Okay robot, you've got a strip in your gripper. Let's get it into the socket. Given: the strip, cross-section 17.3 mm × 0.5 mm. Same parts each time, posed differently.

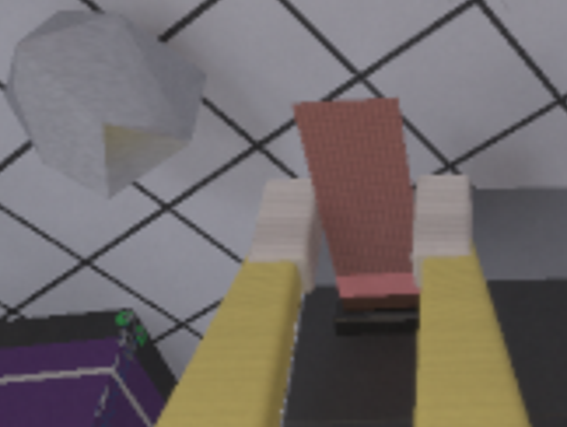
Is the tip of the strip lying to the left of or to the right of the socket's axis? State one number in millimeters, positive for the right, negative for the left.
-0.3
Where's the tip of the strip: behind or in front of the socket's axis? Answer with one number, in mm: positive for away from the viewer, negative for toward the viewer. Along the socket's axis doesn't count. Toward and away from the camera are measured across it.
-2.1
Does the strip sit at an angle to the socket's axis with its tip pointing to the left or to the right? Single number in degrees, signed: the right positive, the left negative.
2.0
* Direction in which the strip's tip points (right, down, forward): [0.04, 0.71, 0.70]

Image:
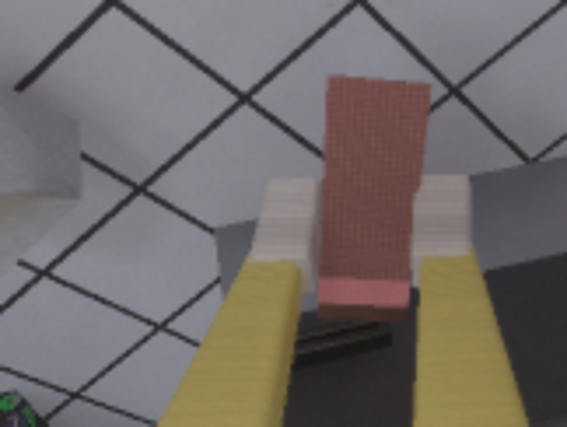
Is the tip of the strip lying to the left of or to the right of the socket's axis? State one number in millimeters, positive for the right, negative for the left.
6.2
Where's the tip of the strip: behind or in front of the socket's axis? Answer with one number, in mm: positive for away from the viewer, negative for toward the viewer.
0.1
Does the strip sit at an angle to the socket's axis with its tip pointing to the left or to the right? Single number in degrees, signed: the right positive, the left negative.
-11.5
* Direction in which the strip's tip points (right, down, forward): [-0.14, 0.83, 0.53]

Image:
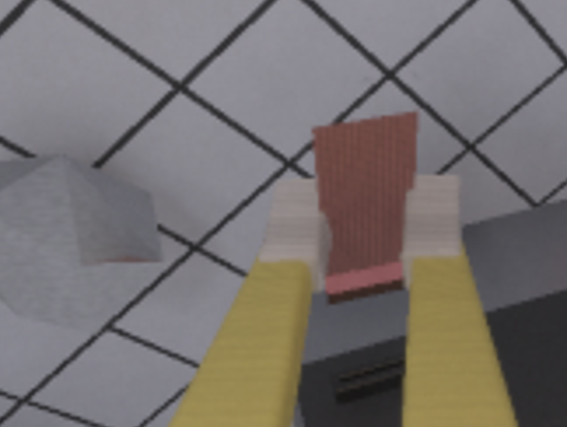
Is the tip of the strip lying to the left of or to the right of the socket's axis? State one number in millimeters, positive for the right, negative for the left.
0.1
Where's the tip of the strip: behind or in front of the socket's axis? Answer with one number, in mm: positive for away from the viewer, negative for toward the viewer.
-0.2
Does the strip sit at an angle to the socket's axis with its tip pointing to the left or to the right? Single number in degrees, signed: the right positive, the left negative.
-4.6
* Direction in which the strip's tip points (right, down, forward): [-0.11, 0.60, 0.79]

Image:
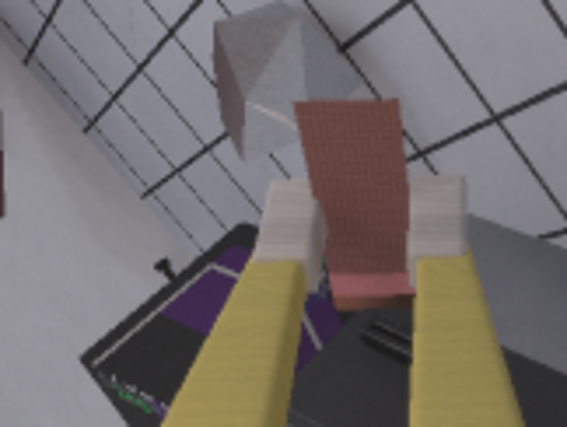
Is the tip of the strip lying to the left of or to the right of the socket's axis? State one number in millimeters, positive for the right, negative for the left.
-3.2
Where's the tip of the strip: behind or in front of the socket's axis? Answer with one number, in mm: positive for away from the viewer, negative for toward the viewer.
-2.0
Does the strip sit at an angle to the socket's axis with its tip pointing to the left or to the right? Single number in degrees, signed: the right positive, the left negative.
-5.8
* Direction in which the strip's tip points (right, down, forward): [0.01, 0.71, 0.70]

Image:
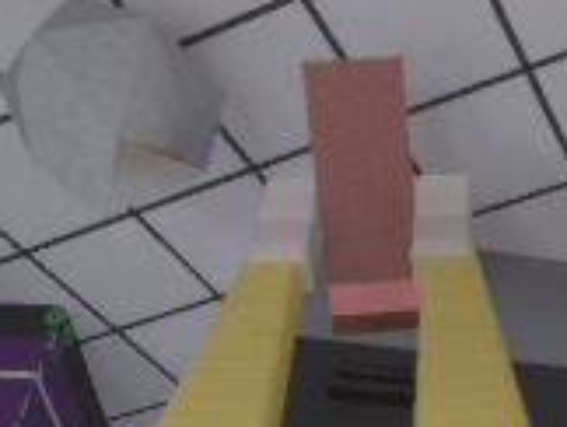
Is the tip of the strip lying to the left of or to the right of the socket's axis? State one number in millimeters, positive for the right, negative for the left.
-3.4
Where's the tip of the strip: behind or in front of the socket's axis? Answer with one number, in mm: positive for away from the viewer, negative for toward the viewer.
3.3
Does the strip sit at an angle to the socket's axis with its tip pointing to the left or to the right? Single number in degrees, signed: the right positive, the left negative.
15.5
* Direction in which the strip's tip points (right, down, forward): [0.05, 0.95, 0.30]

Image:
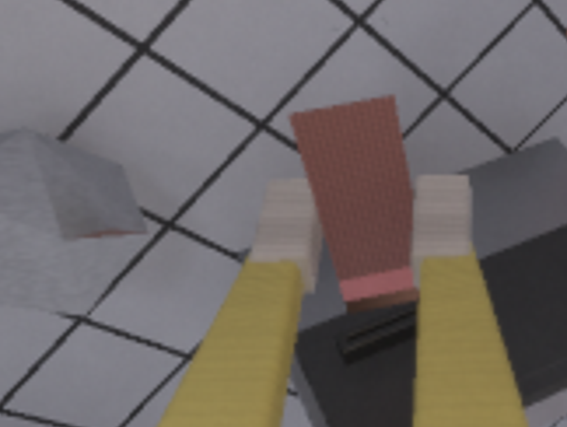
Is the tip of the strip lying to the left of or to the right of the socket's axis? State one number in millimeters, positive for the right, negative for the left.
1.5
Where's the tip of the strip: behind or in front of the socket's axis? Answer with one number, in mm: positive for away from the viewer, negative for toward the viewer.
-5.9
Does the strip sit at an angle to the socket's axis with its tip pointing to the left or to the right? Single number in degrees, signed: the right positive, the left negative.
2.6
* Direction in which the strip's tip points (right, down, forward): [0.07, 0.69, 0.72]

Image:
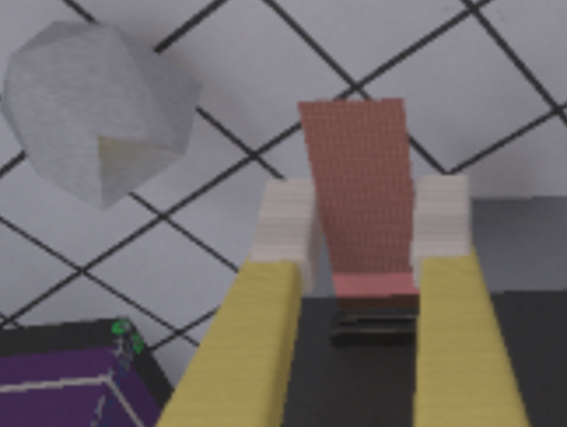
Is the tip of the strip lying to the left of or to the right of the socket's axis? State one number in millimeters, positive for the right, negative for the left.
0.0
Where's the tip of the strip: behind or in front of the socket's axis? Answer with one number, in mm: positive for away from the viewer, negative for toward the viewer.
0.0
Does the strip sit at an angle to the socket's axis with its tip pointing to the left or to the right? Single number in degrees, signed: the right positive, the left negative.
0.0
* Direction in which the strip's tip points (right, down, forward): [0.01, 0.71, 0.70]

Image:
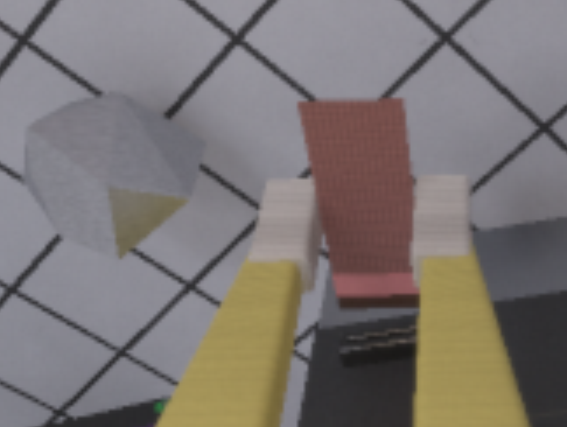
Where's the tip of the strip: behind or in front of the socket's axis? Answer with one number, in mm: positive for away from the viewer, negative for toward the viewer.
-2.1
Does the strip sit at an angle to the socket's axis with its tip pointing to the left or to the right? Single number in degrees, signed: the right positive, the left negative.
-5.6
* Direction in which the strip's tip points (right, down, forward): [0.01, 0.71, 0.70]
